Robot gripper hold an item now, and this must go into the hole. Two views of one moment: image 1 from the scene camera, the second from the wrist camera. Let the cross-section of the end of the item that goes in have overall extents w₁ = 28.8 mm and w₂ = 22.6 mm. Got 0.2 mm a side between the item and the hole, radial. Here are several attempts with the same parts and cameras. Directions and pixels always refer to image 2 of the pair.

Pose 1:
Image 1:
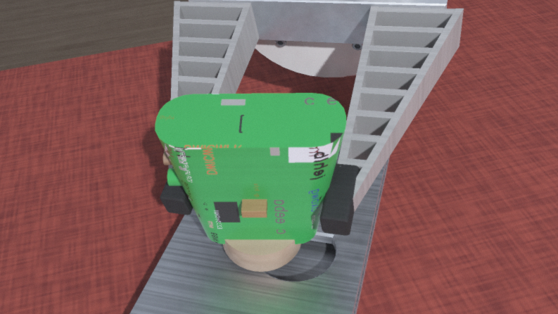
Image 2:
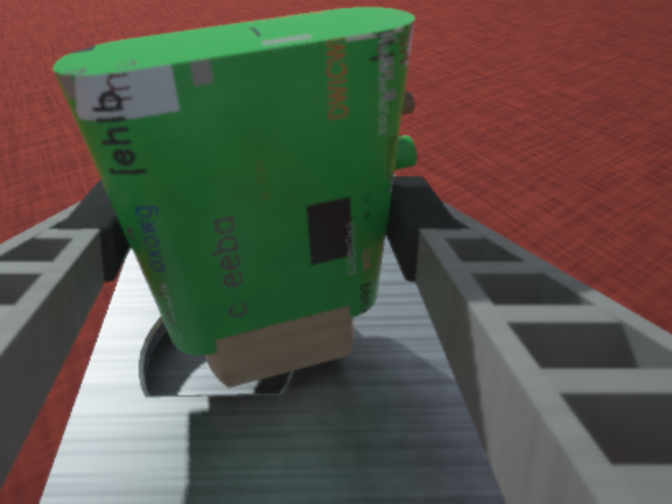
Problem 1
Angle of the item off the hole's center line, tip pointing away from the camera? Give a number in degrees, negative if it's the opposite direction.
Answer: -8
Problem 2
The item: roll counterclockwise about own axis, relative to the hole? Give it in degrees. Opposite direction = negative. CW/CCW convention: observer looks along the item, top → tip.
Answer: 14
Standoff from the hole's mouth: 2.3 mm

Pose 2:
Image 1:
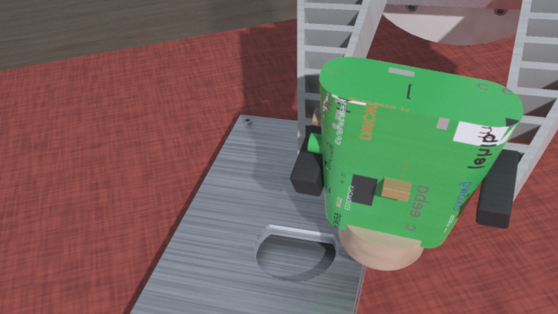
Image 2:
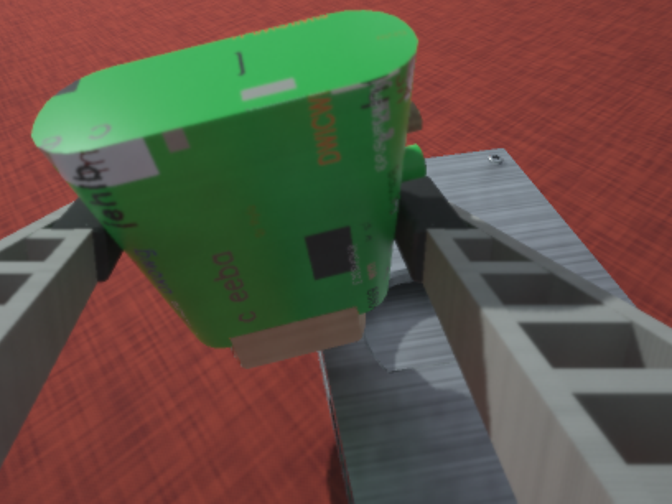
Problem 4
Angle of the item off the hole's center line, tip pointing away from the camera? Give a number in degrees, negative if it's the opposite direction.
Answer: 2
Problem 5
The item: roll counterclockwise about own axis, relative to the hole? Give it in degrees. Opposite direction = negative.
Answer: 1
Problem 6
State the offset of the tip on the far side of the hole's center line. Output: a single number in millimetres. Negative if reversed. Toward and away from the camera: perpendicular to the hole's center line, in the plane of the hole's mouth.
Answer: -10.0
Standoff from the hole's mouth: 10.7 mm
